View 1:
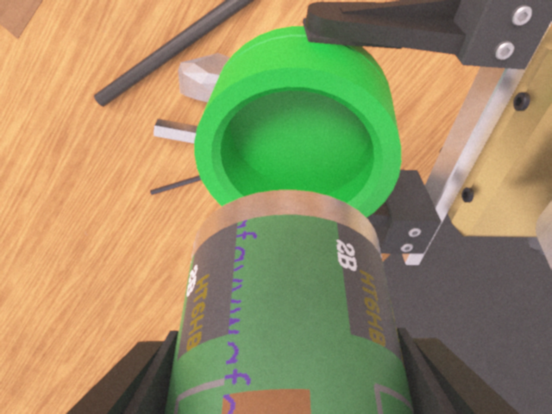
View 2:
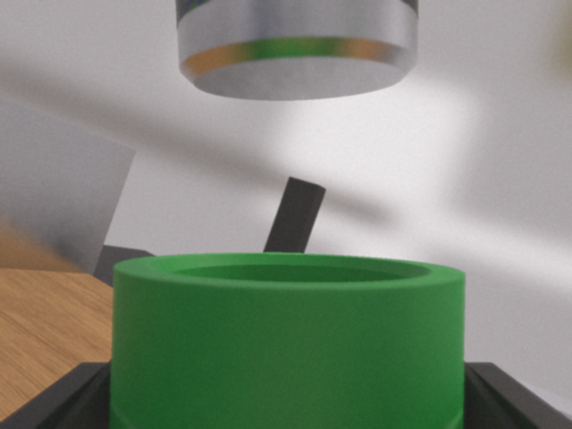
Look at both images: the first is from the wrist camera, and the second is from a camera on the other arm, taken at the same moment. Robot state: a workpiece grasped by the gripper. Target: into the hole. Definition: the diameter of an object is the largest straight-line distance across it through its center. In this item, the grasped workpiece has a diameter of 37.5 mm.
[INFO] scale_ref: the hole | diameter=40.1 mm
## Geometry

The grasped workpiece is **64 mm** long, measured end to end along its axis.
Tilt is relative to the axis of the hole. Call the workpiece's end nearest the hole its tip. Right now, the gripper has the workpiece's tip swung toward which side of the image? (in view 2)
Right
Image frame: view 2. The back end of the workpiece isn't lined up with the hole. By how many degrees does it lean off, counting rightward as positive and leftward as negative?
-2.8°
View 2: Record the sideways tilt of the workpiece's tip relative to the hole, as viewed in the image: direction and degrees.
Right, 2.8°
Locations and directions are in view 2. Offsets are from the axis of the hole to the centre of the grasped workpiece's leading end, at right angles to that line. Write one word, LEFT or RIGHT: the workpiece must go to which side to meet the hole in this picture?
LEFT
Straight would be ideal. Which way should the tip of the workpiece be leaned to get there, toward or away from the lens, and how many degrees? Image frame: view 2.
Toward the lens, 6.1°
